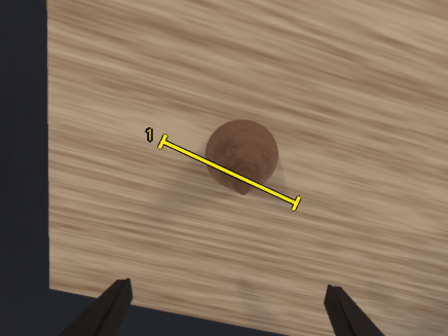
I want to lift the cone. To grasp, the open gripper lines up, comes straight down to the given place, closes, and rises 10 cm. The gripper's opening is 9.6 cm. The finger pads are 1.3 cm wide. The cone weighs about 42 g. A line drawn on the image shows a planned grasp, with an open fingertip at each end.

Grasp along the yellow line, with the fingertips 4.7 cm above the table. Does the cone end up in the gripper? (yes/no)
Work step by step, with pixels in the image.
Open fingertips: [162, 141] and [296, 203]
Way in: clear.
The fingers overlap it by 2.4 cm from their tips.
Width at the pads: 2.2 cm
Once gripped, the pads press on it about 20° from head-on.
Weight: about 42 g
Center of mass: [242, 164], 0.1 cm horizontally from the middle of where it's gripped
The pads can hold that.
Answer: yes
